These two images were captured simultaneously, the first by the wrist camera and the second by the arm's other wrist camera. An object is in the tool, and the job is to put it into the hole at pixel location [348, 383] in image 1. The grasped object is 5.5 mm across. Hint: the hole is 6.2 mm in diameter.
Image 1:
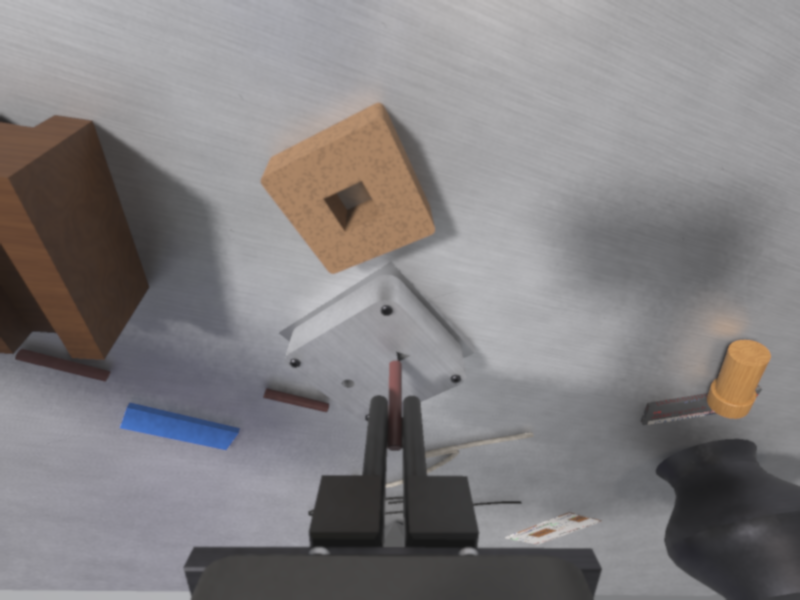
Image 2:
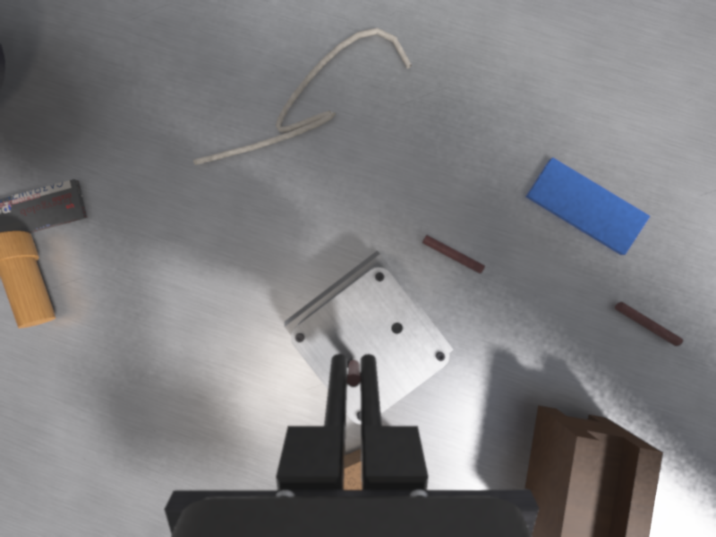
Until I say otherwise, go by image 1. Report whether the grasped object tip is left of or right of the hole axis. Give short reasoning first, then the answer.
Leading end at [395, 363], hole at [348, 383]
Gap along the axis ≈ 3.5 mm
Pushed straight in, it lands at [395, 357]
Its miss has a component of 45.1 px right
Scale that way ≈ 2.22 px/mm
Offset = 45.1 / 2.22 = 20.3 mm
=> Right
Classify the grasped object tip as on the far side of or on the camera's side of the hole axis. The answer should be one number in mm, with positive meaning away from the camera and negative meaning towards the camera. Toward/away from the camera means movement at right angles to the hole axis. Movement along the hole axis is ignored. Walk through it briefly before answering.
Image 1: leading end at [395, 363], hole at [348, 383]
Image 2: leading end at [354, 365], hole at [397, 328]
Let g be the gap along the axis, d the offset away from image 1's camera, and s the offset to the right in image 1
s ≈ 20.3 mm
In image 1 it looks -10.4 mm out along the axis: 0.78 g + 0.62 d - 0.04 s = -10.4
In image 2 it looks 6.6 mm out along the axis: 0.25 g - 0.82 d - 0.52 s = 6.6
Solving: g = 3.5 mm, d = -19.9 mm
=> -19.9
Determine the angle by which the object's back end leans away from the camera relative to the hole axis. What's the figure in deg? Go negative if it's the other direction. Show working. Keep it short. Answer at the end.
If it were straight, the object would be seen about 48° from end-on
It's seen about 58° from end-on
Its back end leans 58 - 48 = 10° away from the camera, so its leading end points towards the camera
=> 10
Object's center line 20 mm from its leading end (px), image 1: [395, 406]
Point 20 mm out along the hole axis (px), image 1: [343, 421]
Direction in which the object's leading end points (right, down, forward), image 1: [0.00, -0.75, 0.66]
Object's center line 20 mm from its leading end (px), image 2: [353, 372]
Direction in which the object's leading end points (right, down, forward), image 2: [0.00, 0.11, 0.99]
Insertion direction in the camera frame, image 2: [-0.01, -0.06, 1.00]
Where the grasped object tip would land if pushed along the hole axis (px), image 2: [354, 363]
